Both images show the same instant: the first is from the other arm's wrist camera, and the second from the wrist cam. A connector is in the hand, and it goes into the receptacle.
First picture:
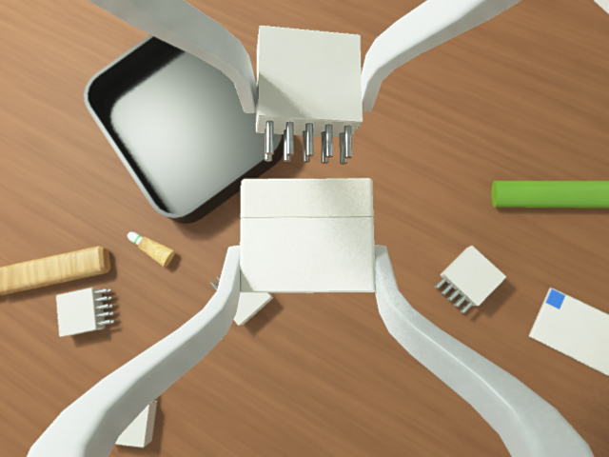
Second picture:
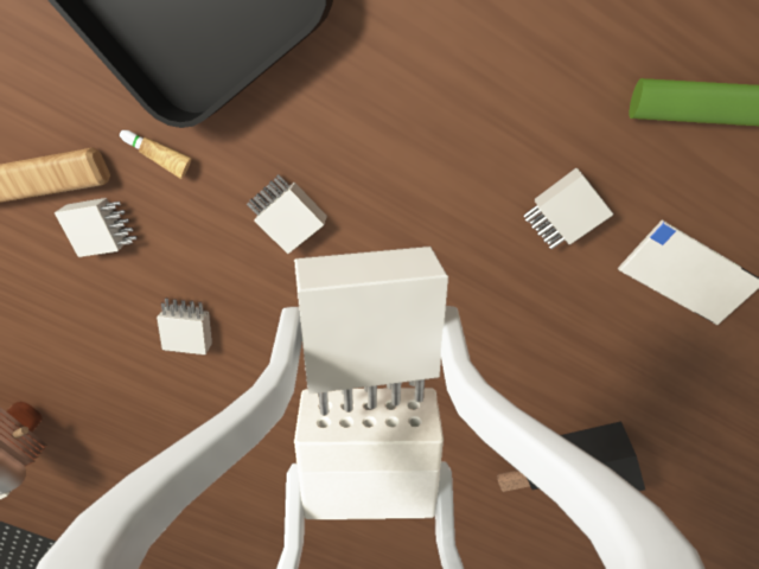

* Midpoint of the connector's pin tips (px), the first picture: (307, 158)
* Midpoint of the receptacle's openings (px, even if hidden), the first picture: (306, 187)
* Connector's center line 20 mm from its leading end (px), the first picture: (307, 86)
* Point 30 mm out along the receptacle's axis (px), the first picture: (306, 79)
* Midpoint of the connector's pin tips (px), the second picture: (370, 397)
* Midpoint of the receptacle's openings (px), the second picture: (369, 413)
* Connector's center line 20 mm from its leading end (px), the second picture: (369, 323)
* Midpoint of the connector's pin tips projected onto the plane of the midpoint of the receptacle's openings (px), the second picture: (370, 420)
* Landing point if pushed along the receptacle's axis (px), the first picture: (308, 185)

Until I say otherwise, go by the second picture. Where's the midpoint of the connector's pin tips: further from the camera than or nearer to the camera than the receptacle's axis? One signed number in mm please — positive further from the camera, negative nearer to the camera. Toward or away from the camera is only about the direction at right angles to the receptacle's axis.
-2

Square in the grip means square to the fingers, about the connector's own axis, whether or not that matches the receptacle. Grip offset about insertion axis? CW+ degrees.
-10°

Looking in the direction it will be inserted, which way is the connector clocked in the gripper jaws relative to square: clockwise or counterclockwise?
Counterclockwise

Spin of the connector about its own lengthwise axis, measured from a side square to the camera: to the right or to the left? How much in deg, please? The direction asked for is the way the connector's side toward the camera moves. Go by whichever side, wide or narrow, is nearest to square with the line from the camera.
10° right

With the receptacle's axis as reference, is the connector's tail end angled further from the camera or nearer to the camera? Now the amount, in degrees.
0°

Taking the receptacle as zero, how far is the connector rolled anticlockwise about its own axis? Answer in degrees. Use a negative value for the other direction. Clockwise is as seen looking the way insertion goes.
10

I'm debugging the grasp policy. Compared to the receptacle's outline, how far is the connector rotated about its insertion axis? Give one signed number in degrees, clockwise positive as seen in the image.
-10°
